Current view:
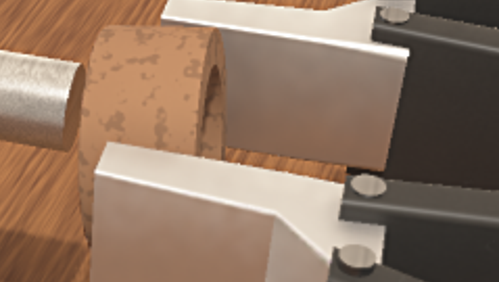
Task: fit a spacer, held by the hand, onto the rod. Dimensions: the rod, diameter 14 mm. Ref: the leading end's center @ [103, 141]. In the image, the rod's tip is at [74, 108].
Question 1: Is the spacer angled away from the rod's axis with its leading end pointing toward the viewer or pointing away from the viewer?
away
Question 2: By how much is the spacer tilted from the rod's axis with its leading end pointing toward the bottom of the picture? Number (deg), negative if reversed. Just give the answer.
7
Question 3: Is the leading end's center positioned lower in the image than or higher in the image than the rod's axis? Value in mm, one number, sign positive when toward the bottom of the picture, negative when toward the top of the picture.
4.3
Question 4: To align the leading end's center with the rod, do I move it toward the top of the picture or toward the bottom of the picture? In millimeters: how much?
up, 4.3 mm
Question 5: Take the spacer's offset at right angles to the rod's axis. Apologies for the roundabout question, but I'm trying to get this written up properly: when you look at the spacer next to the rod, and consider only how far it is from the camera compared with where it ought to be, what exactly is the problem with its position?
It's too far from the camera
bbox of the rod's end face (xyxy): [62, 63, 85, 152]
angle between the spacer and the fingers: 7°
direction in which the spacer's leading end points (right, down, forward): [-0.96, -0.05, 0.27]
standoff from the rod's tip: 4.9 mm
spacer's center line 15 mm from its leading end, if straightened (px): [198, 157]
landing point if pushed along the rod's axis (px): [73, 135]
